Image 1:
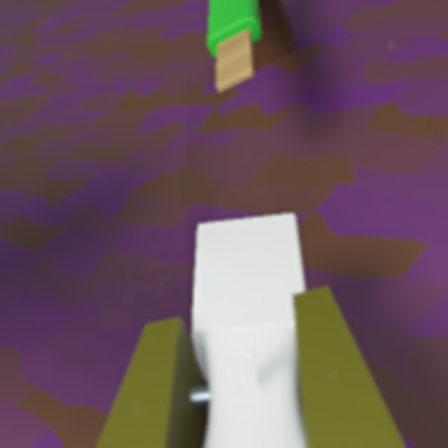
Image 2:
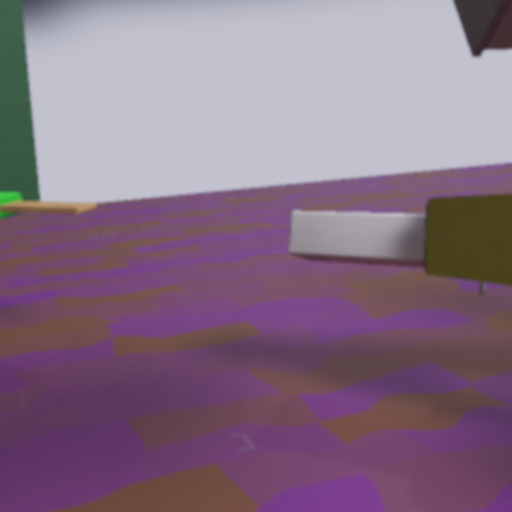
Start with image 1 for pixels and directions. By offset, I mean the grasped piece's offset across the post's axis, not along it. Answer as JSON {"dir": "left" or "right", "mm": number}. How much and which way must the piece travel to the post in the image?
{"dir": "left", "mm": 1.5}
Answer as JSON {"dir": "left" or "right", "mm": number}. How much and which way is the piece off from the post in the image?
{"dir": "right", "mm": 1.5}
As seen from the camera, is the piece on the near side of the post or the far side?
far
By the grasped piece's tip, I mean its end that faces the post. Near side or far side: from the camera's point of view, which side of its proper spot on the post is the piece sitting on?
Far side
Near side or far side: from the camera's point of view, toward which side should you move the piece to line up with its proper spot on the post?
Near side
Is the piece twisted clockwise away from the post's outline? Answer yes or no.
Yes
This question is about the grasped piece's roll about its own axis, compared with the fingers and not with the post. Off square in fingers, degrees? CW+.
+7°
